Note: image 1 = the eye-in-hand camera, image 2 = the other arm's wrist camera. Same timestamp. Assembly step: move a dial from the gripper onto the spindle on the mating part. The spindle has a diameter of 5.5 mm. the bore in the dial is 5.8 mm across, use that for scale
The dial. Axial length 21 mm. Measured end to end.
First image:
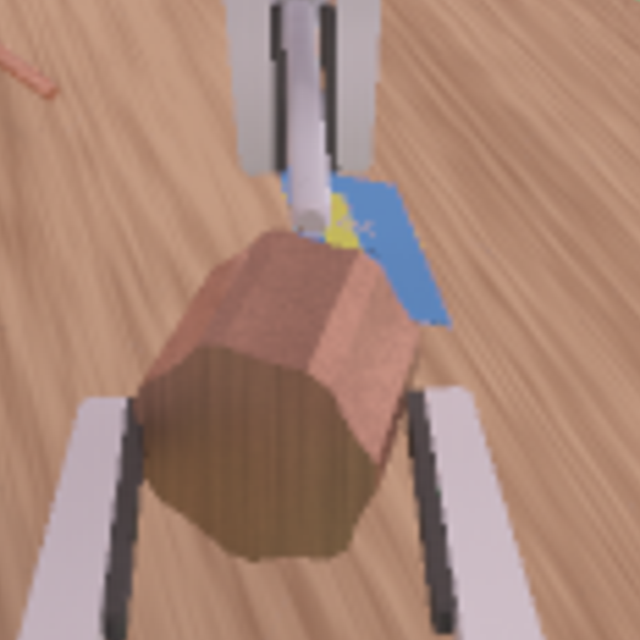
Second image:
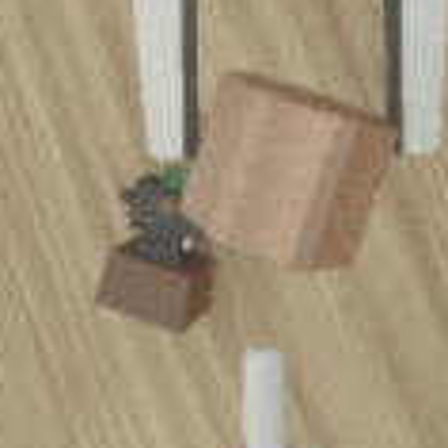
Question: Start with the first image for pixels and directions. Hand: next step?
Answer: Tilt the dial's tail end 19° to the right and 5° further from the camera, pivoting on its leading end. Shift the dial 0.9 mm to the right and 2.9 mm nearer to the camera. Then guide it straight on.
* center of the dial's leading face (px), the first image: (310, 328)
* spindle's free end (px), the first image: (311, 221)
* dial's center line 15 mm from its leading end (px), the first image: (270, 415)
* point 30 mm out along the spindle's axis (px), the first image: (322, 397)
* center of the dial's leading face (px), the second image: (266, 234)
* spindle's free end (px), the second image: (263, 348)
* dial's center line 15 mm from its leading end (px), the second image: (297, 139)
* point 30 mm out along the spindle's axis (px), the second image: (259, 144)
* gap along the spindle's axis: 16.2 mm
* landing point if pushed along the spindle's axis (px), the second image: (267, 341)
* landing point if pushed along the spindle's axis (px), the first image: (305, 240)
